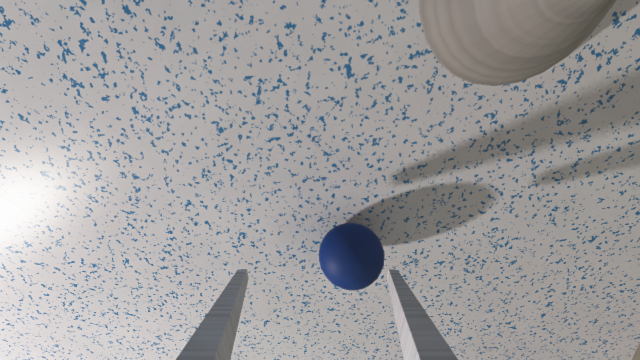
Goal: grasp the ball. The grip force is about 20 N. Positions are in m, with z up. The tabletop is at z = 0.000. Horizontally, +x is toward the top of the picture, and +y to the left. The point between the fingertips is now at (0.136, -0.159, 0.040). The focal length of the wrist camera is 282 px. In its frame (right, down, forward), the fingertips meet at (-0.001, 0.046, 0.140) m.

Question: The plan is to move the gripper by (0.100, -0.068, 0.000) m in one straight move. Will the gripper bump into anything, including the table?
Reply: No.

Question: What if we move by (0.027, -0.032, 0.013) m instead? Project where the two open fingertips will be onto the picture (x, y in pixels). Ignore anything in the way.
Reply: (311, 251) and (481, 251)

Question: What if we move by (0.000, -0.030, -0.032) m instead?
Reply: (311, 230) and (427, 231)

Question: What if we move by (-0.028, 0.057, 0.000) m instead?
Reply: (148, 310) and (275, 310)

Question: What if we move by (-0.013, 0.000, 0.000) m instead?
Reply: (251, 291) and (384, 291)
